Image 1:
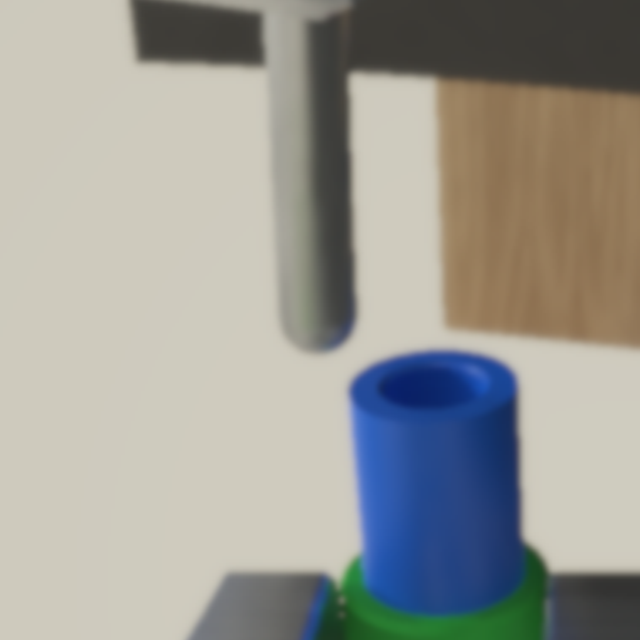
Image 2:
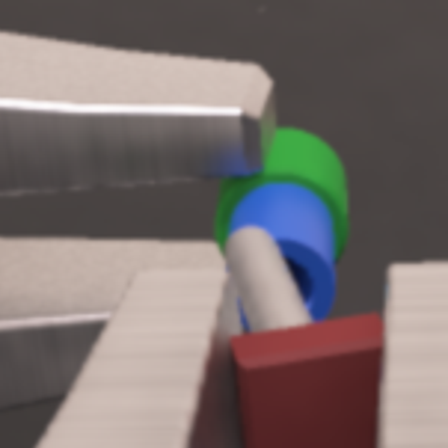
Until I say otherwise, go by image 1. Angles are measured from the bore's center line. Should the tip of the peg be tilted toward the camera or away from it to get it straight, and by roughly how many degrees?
Away from the camera, 12°

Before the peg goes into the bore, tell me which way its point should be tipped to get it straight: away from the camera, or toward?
Away

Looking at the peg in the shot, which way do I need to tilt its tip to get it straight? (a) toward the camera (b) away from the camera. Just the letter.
b

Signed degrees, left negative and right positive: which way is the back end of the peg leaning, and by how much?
+2°

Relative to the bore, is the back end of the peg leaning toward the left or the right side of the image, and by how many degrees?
Toward the right side, 2 degrees

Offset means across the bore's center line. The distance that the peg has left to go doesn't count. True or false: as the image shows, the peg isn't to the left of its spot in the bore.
False

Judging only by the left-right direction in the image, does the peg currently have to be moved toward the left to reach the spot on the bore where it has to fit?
No

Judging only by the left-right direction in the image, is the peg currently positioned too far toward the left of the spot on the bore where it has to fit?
Yes

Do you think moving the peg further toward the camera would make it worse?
Yes

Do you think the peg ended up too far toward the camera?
Yes

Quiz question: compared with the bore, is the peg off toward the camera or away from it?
Toward it
